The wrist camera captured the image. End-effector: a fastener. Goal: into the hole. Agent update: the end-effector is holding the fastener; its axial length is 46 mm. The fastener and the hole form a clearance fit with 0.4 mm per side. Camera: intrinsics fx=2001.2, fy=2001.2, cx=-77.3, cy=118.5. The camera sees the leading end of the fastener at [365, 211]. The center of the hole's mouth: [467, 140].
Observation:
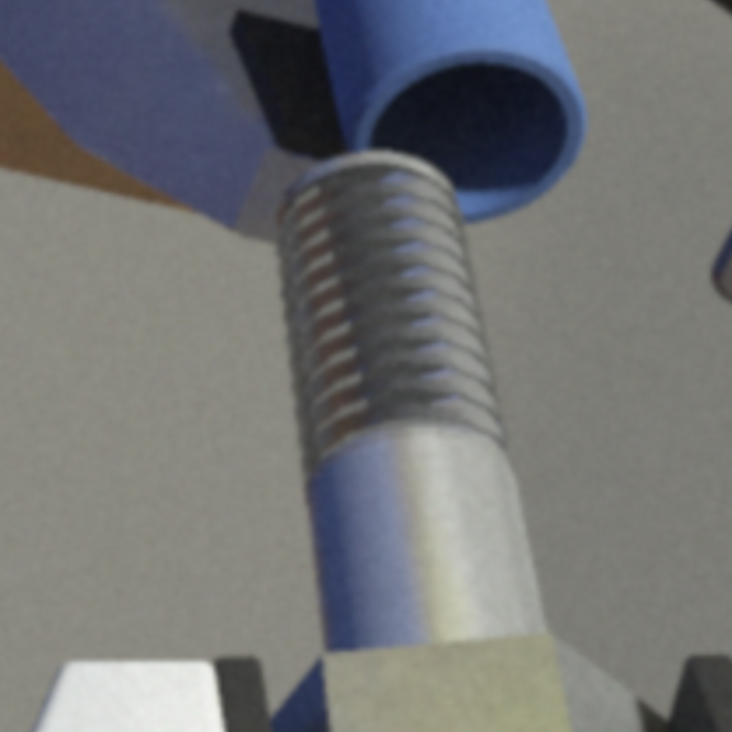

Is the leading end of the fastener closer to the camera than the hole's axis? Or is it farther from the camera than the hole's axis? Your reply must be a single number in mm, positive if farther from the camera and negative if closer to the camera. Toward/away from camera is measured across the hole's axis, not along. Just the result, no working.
0
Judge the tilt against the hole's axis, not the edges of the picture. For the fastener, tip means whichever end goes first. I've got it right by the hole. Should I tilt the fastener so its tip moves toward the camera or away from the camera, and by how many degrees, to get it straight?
Tip away from the camera, 5°
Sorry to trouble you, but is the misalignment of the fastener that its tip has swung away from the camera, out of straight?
No
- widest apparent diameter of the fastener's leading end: 181 px
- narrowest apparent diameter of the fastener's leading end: 120 px
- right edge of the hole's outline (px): [566, 116]
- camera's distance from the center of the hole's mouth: 13.6 cm
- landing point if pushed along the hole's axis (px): [355, 168]
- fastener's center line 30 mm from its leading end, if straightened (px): [449, 582]
